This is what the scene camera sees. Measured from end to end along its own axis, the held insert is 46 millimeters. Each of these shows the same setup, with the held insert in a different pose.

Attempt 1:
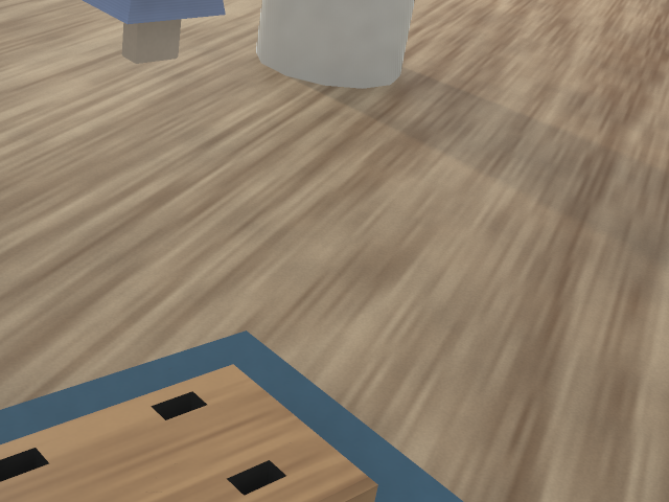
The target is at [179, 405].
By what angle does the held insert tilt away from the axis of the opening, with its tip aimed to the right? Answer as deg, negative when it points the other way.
0

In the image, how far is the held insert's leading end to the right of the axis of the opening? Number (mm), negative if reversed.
-11.0

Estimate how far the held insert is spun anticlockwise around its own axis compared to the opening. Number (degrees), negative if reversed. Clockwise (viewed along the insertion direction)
2

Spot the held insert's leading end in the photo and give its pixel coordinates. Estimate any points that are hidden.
[150, 57]

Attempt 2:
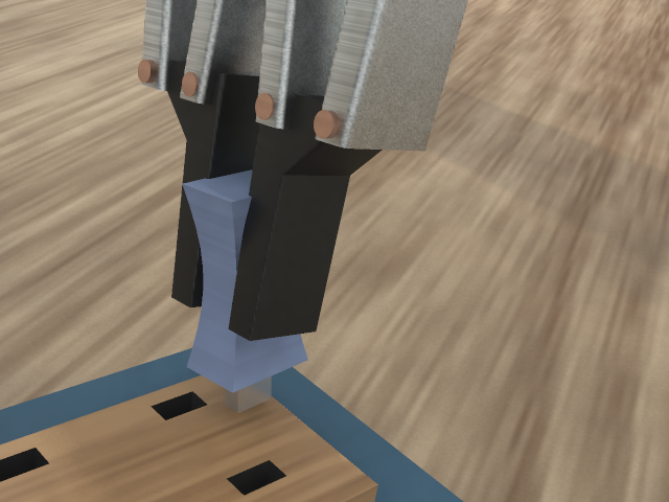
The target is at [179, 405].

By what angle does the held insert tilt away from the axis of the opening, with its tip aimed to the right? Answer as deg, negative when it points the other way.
7

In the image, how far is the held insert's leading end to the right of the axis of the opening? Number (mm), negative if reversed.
13.5

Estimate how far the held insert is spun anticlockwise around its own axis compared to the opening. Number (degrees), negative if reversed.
3

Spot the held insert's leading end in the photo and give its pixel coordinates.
[248, 402]

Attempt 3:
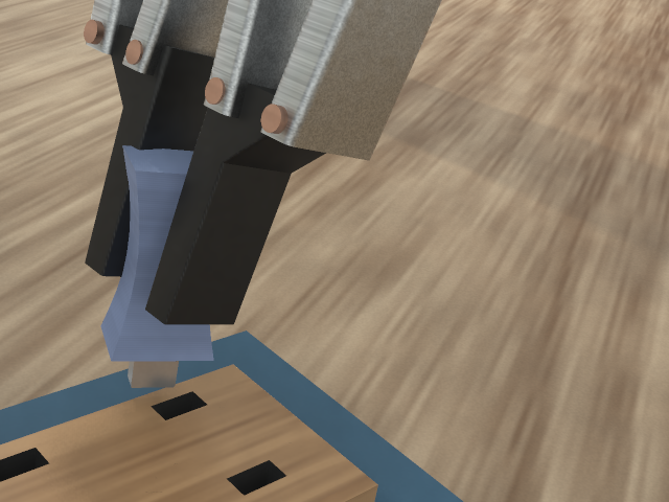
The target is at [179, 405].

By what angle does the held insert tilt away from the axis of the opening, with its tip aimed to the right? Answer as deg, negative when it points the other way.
-3

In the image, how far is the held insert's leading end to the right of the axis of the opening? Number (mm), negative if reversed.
-6.0

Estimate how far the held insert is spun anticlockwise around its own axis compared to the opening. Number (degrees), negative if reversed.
-23

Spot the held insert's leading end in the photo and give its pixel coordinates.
[151, 382]

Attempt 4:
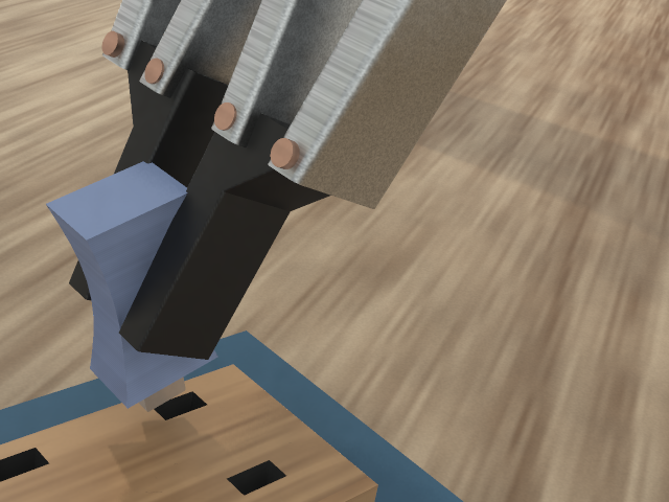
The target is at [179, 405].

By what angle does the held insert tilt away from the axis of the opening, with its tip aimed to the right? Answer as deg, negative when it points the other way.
12

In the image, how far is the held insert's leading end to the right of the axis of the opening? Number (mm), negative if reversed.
-3.7

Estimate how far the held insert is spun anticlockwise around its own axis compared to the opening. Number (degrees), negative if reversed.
-2

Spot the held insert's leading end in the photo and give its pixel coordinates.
[161, 396]

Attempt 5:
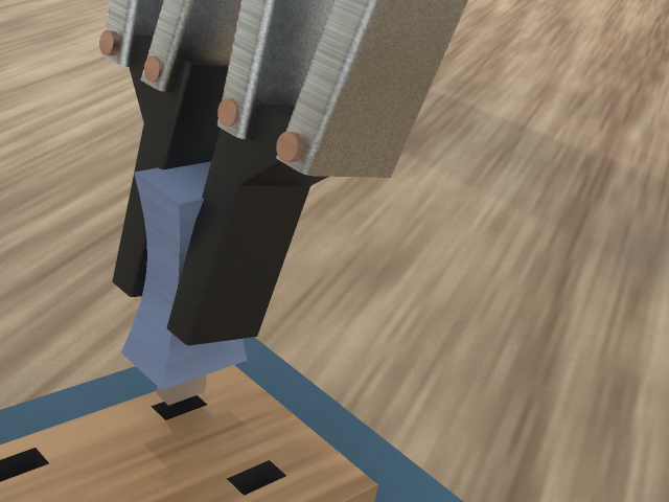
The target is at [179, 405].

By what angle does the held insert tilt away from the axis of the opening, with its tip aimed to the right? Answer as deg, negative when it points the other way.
0

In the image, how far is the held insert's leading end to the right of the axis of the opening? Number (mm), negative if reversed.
0.0

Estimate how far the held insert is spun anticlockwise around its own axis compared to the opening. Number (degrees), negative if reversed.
0

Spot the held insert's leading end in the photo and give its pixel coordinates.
[180, 393]

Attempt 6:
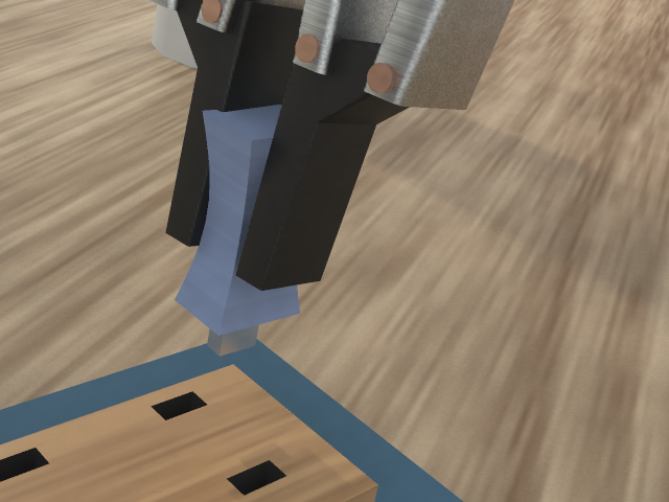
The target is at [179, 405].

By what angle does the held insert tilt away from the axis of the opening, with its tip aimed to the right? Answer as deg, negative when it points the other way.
-2

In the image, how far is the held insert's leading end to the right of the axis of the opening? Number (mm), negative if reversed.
8.6

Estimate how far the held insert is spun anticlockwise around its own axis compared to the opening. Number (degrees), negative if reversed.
0

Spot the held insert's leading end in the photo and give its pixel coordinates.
[231, 346]

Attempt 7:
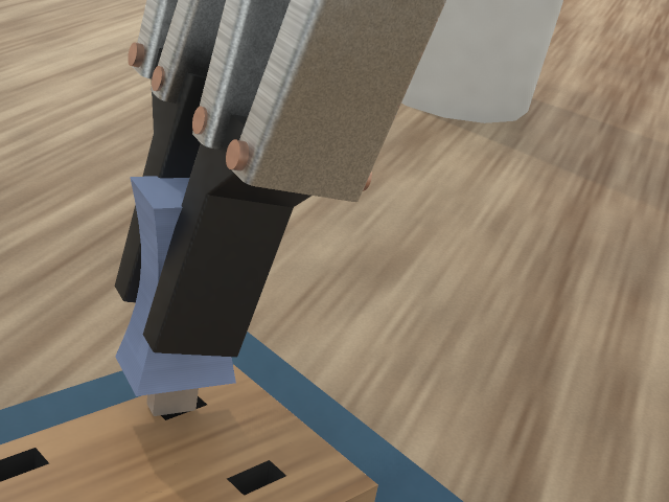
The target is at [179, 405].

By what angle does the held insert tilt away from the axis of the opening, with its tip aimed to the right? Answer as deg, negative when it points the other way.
0

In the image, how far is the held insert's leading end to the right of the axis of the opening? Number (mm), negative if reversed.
-1.6

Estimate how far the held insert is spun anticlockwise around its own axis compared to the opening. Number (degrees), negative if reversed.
-16

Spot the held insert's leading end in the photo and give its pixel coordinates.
[171, 407]

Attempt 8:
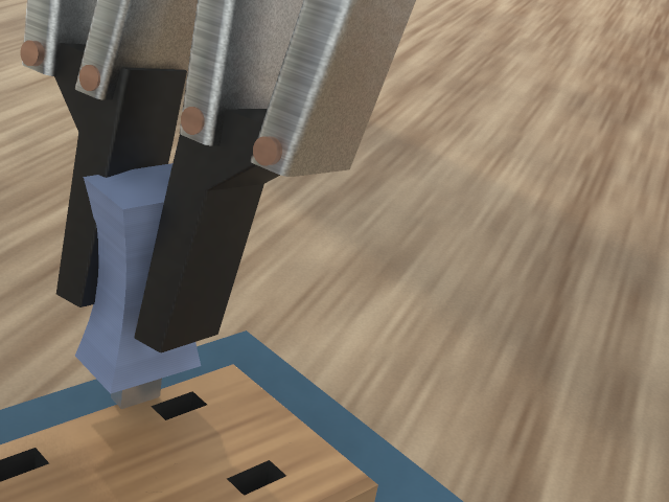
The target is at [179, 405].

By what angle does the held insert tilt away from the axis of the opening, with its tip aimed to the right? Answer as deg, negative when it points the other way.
0

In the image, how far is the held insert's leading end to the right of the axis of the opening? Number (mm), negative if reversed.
-8.7

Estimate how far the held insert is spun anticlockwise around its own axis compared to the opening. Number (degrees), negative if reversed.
-2

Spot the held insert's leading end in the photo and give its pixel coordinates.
[135, 398]
